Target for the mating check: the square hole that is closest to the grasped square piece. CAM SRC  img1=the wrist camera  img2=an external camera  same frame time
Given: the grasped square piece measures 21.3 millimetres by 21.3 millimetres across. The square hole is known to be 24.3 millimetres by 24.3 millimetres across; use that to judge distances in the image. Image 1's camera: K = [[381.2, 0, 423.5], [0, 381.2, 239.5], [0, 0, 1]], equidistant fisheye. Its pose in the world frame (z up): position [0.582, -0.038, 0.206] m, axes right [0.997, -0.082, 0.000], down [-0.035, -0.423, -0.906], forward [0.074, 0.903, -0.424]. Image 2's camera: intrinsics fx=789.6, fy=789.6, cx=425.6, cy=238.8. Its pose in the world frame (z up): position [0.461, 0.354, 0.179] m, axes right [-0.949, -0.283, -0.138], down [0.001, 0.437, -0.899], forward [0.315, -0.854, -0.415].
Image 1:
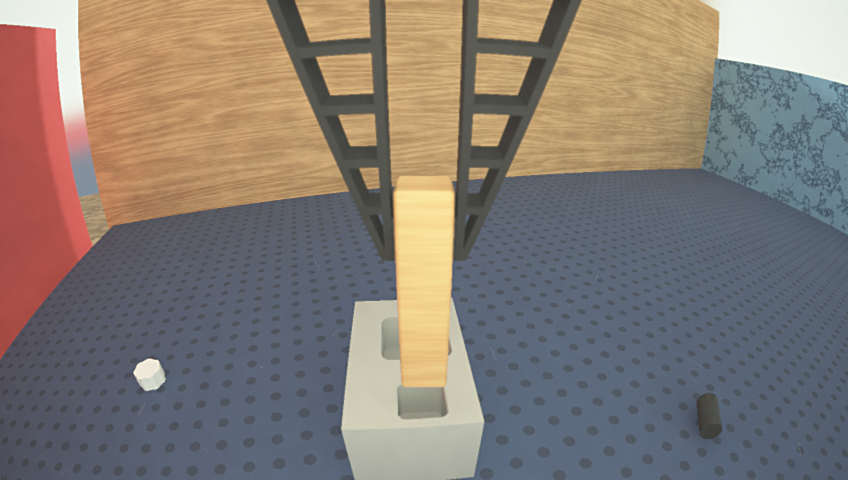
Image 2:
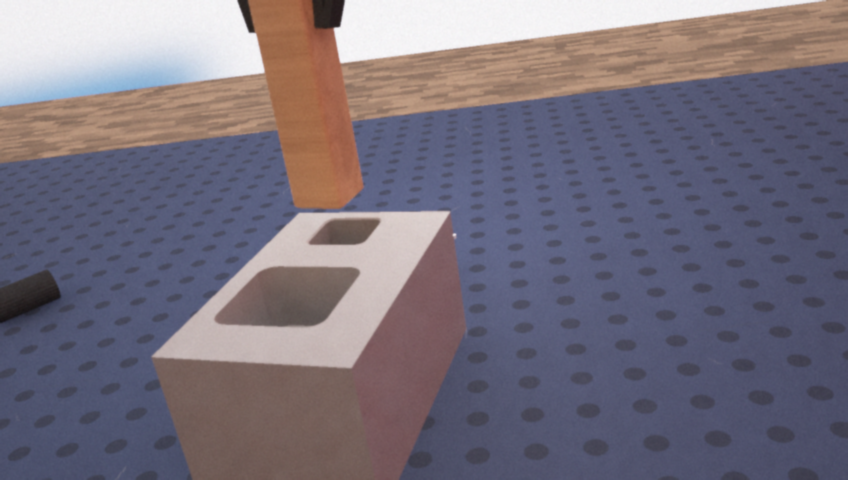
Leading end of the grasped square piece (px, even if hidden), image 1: [423, 372]
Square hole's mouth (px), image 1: [421, 399]
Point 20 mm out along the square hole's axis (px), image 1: [421, 372]
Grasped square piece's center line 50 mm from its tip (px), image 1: [423, 286]
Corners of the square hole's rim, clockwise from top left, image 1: [396, 383], [442, 380], [448, 415], [398, 418]
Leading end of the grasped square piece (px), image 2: [330, 198]
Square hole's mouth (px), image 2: [344, 230]
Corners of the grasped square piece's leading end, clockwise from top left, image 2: [296, 208], [320, 189], [362, 189], [340, 209]
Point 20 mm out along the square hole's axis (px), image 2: [335, 184]
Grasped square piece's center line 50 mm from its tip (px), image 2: [304, 71]
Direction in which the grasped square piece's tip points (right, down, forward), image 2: [0.14, 0.90, 0.41]
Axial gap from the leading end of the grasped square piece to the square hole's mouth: 15.6 mm
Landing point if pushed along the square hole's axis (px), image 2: [337, 234]
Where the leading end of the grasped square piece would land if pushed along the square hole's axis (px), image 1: [423, 393]
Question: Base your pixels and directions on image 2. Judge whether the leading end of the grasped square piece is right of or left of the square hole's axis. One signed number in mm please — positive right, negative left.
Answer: -3.1
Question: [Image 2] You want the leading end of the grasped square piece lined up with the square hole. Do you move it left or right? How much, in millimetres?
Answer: Right, 3.1 mm
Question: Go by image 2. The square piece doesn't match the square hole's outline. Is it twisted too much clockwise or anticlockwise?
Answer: clockwise
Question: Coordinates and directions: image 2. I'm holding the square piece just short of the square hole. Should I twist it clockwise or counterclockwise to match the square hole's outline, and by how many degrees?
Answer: Counterclockwise, 5 degrees.
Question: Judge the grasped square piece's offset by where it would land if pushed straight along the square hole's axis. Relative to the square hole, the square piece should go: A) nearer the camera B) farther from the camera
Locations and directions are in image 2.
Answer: B
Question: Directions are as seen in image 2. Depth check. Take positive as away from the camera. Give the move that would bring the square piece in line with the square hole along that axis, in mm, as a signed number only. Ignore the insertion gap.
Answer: +2.7
